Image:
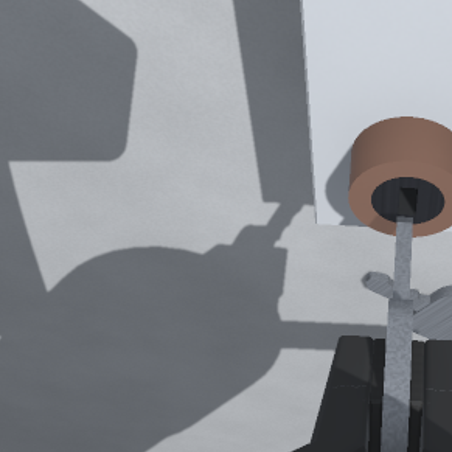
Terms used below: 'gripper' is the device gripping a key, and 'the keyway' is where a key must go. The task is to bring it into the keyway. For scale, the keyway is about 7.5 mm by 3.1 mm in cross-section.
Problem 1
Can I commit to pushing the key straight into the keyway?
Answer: Yes. It's lined up and straight, so push it straight in.
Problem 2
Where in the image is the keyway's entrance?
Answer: (407, 201)
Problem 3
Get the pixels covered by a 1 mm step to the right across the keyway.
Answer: 5.7
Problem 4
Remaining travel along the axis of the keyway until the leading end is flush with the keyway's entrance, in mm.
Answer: 4.0 mm
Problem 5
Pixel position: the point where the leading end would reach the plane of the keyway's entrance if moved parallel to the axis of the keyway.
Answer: (405, 202)
